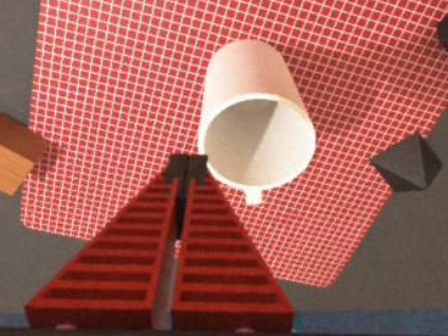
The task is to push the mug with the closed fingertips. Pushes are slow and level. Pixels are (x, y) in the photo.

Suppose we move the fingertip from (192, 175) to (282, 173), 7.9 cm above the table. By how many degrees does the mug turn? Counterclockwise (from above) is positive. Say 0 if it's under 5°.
32
